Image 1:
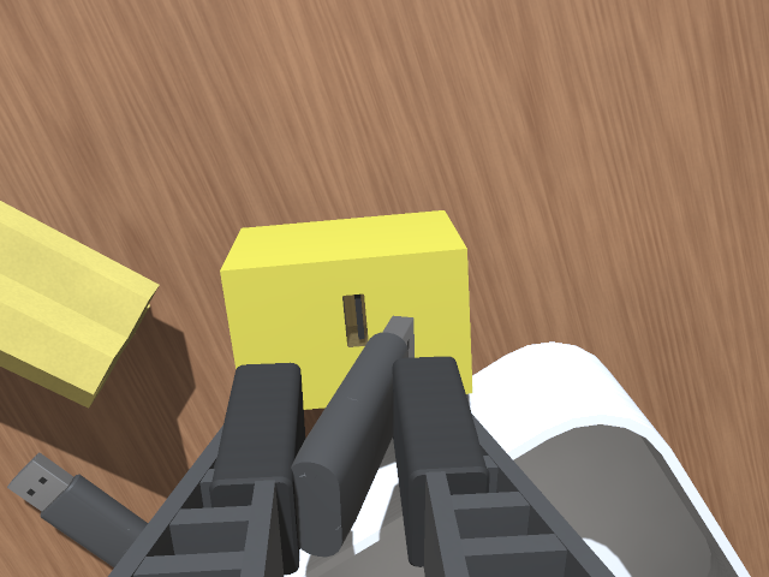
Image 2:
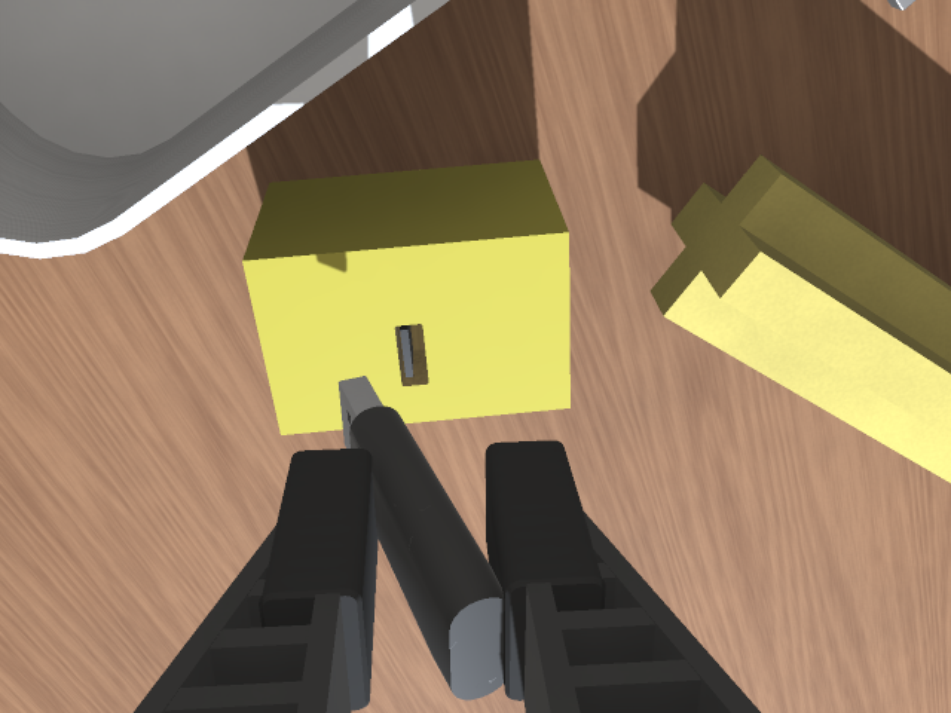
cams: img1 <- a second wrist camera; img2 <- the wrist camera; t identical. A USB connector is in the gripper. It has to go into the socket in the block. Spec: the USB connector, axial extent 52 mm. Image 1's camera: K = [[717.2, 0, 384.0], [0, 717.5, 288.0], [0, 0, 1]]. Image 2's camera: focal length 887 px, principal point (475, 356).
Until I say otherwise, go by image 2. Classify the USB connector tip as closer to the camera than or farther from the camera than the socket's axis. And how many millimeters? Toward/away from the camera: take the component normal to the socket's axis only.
1.4 mm farther

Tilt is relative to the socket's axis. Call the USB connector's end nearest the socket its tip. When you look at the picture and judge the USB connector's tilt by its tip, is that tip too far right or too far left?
The tip is too far left.

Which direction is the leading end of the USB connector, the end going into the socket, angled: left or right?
left

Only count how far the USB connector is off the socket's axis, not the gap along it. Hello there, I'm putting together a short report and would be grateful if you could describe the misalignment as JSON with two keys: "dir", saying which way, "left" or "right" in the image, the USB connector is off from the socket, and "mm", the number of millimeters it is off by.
{"dir": "left", "mm": 9.1}

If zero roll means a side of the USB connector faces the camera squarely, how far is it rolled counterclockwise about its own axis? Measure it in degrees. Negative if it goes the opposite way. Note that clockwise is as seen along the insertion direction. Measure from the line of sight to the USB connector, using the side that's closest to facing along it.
-19

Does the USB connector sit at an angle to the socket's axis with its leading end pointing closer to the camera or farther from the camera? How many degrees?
3 deg farther

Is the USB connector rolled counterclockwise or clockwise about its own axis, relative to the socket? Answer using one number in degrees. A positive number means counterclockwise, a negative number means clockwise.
-4
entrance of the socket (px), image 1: (355, 321)
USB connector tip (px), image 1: (403, 343)
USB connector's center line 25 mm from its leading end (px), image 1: (369, 407)
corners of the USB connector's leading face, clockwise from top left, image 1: (392, 315), (414, 317), (414, 371), (392, 369)
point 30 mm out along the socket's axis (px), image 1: (359, 384)
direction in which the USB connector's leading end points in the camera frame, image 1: [0.25, -0.36, 0.90]
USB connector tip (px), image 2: (354, 410)
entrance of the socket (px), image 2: (412, 355)
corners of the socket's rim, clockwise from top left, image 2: (394, 326), (422, 323), (429, 384), (402, 386)
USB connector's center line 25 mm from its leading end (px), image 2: (404, 504)
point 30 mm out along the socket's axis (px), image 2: (414, 465)
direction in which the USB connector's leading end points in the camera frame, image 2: [-0.38, -0.46, 0.80]
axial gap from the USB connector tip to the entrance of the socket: 14.5 mm
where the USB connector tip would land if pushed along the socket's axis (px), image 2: (358, 361)
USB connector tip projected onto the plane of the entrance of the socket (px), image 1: (397, 316)

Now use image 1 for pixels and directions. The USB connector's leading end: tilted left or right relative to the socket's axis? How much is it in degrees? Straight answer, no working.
18 deg right

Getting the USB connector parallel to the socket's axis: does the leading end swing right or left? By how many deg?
18 deg left
